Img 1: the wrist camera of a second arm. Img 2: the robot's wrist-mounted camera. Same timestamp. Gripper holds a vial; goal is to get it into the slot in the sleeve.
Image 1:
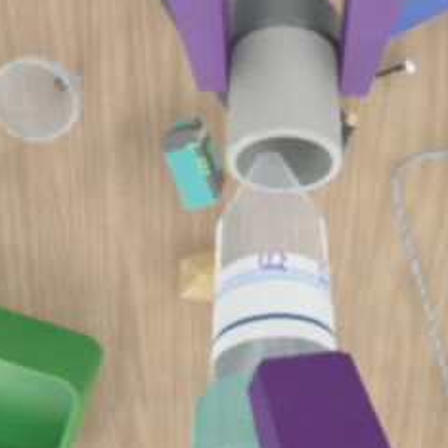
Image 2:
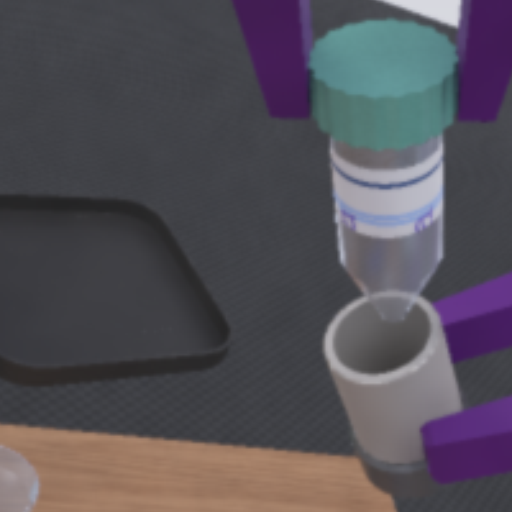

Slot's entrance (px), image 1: (284, 164)
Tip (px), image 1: (269, 159)
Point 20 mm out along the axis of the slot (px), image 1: (284, 250)
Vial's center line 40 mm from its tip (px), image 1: (274, 336)
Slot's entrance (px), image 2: (381, 333)
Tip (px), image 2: (393, 313)
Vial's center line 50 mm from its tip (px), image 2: (385, 113)
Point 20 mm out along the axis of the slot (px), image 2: (359, 265)
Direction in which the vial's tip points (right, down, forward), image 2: [-0.01, 0.78, 0.63]
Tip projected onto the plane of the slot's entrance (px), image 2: (395, 317)
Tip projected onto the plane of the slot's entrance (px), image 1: (269, 154)
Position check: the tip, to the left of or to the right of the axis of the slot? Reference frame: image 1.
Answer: Left
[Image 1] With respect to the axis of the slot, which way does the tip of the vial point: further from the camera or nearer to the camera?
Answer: Further
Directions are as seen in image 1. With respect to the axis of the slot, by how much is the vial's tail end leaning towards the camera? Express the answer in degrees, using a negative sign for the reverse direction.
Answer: +10
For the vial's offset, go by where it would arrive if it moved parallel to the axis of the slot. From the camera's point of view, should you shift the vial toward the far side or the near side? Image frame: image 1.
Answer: The far side
